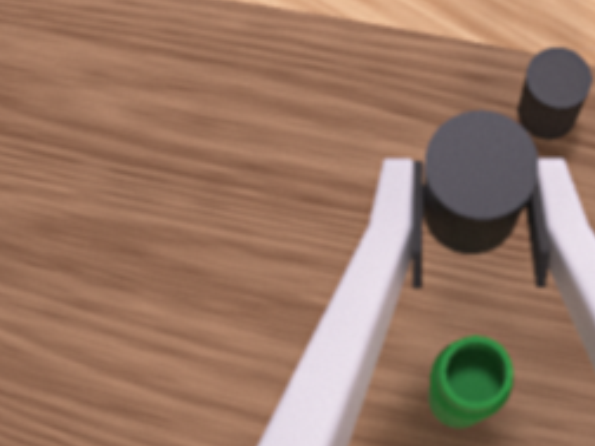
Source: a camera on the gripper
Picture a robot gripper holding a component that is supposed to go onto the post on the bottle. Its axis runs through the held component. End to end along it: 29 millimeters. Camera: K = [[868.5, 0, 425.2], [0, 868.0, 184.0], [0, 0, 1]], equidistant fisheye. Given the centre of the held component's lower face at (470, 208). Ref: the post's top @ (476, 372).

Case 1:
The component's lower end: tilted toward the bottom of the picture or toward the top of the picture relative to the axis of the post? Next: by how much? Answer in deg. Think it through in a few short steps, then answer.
Lower end at (470, 208)
20 mm back along its center line: (477, 179)
If it were straight, that would be at (475, 179)
The difference has a component of 0.5 px toward the top of the picture
At about 4.94 px/mm, that's 0.5 / 4.94 = 0.1 mm
Its rear end leans asin(0.1 / 20) = 0° that way
Answer: 0 degrees
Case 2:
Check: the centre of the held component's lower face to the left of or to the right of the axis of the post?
left
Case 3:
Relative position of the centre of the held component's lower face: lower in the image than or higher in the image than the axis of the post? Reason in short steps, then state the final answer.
Lower end at (470, 208), post at (476, 372)
Gap along the axis ≈ 3.3 mm
Pushed straight on, it lands at (469, 212)
Its miss has a component of 160.4 px toward the top of the picture
Scale that way ≈ 4.6 px/mm
Offset = 160.4 / 4.6 = 34.9 mm
Answer: higher
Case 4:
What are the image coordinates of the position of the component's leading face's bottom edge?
(471, 255)
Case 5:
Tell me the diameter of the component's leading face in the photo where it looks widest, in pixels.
97
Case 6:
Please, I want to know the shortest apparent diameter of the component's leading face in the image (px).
92
